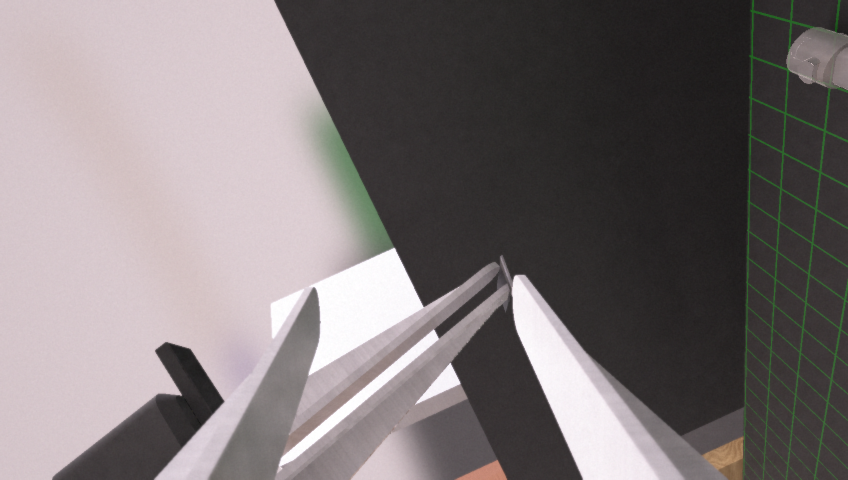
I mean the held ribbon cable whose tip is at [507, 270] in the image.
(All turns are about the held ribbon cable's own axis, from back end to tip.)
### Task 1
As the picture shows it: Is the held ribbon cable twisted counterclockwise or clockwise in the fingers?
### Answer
clockwise
